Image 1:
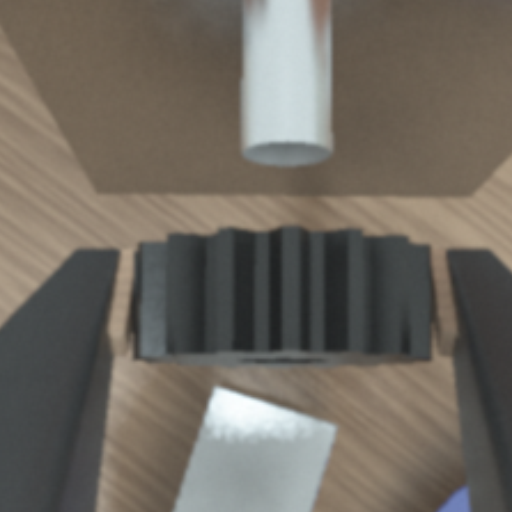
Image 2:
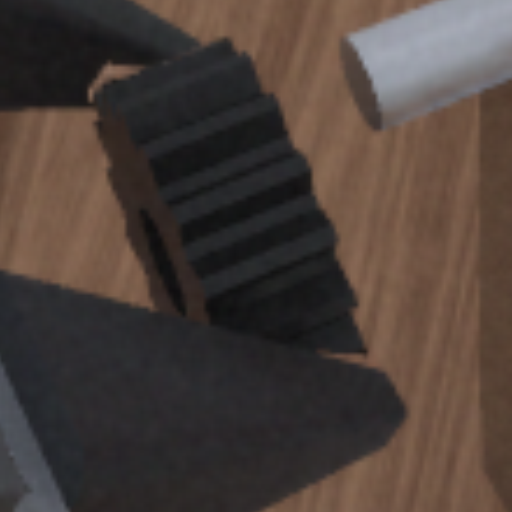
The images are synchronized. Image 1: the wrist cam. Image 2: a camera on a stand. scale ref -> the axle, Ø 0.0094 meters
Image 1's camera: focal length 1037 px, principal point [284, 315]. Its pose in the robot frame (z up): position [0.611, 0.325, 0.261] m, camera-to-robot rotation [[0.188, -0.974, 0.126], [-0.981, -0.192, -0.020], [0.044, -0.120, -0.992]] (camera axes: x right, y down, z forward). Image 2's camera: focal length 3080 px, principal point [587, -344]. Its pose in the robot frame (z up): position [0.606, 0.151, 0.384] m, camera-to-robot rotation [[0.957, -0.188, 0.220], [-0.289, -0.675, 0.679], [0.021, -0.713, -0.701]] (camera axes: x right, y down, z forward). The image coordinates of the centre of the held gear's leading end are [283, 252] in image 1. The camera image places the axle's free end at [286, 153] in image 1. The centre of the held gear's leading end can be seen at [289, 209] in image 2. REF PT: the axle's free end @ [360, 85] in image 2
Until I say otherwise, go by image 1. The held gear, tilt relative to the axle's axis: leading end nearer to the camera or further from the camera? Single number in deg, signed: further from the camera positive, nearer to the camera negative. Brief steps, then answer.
If it were straight, the held gear would be seen about 80° from end-on
It's seen about 81° from end-on
Its back end leans 81 - 80 = 1° further from the camera, so its leading end points nearer to the camera
Answer: -1
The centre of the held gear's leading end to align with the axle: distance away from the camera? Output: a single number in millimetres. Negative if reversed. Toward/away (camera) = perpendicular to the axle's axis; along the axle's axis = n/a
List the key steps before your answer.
Image 1: leading end at [283, 252], axle at [286, 153]
Image 2: leading end at [289, 209], axle at [360, 85]
Let g be the gap along the axis, d the offset away from image 1's camera, and s the offset to the right in image 1
s ≈ -0.4 mm
In image 1 it looks 11.6 mm out along the axis: 0.96 g + 0.27 d = 11.6
In image 2 it looks 8.5 mm across the axis (down is positive): 0.62 d + 0.79 s = 8.5
Solving: g = 8.1 mm, d = 14.2 mm
Answer: -14.2
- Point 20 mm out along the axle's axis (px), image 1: [286, 340]
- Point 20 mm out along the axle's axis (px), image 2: [160, 164]
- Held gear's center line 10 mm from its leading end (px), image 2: [192, 250]
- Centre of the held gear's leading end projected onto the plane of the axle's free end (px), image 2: [365, 178]
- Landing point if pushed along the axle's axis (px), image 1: [283, 186]
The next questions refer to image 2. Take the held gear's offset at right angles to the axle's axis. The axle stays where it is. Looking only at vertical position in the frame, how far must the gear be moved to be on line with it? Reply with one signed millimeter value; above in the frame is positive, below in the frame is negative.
+8.3 mm
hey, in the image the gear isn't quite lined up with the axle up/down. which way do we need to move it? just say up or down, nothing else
up
